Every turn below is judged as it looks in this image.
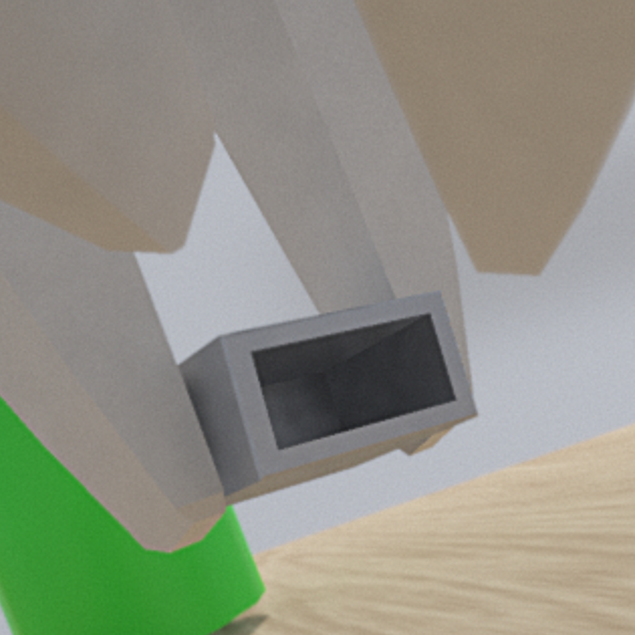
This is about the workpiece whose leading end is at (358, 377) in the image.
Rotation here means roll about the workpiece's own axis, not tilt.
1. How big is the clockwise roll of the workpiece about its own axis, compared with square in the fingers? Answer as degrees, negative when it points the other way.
+4

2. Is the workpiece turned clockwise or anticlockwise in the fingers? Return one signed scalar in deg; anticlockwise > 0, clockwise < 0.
-4
